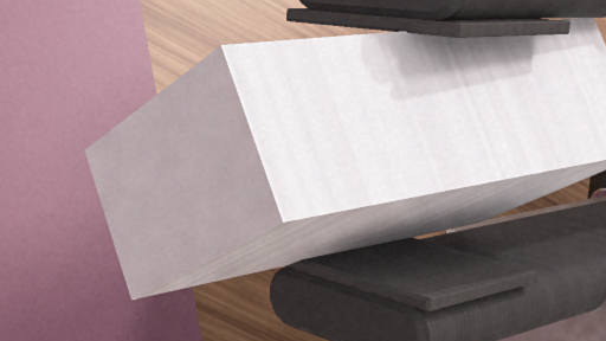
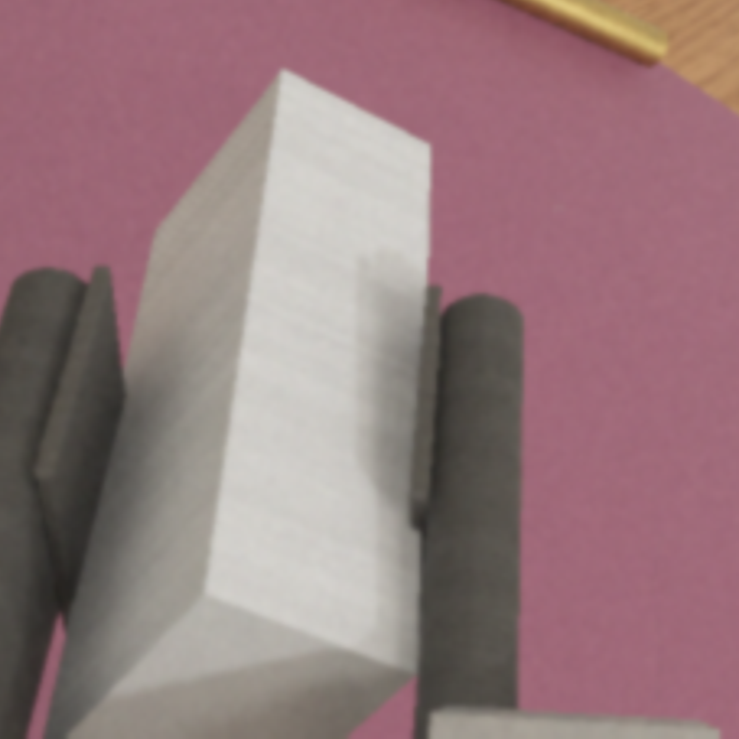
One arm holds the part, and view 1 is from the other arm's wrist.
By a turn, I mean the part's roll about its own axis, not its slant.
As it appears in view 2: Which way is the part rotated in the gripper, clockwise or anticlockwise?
Clockwise
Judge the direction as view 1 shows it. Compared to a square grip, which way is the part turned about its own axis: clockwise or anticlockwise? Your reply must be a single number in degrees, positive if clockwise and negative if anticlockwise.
-31
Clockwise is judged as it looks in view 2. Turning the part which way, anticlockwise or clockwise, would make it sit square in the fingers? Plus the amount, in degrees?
31 degrees anticlockwise
